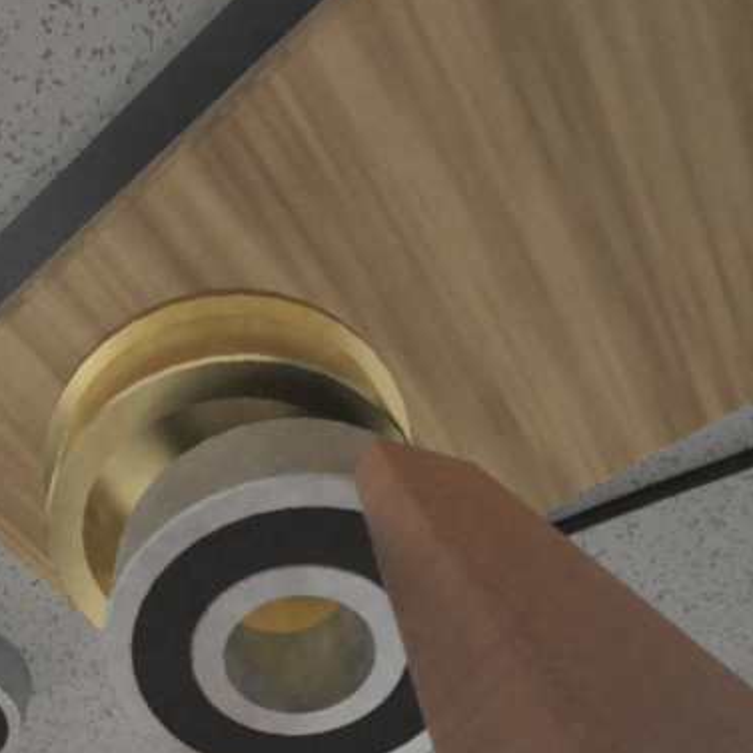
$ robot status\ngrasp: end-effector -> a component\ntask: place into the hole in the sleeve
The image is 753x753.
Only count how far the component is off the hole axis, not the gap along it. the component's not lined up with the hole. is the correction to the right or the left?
to the left

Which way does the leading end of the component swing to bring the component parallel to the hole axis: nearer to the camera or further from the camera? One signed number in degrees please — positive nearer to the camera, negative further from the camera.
6

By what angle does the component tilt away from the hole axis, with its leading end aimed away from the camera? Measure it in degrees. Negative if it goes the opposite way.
6

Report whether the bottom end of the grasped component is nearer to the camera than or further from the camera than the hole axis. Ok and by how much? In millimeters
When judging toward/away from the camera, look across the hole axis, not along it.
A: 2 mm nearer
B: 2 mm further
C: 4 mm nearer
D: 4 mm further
A

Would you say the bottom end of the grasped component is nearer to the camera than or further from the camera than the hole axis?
Nearer

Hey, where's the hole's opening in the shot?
[232, 540]

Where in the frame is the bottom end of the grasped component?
[283, 580]

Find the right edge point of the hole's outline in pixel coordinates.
[386, 512]

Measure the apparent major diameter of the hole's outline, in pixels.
305 px

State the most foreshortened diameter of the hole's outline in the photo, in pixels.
249 px

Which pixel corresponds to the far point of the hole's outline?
[253, 647]

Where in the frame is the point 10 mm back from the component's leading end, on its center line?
[295, 641]

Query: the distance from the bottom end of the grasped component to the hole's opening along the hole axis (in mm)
11 mm

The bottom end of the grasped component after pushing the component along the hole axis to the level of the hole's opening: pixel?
[270, 522]

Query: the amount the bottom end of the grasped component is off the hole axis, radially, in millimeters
5 mm
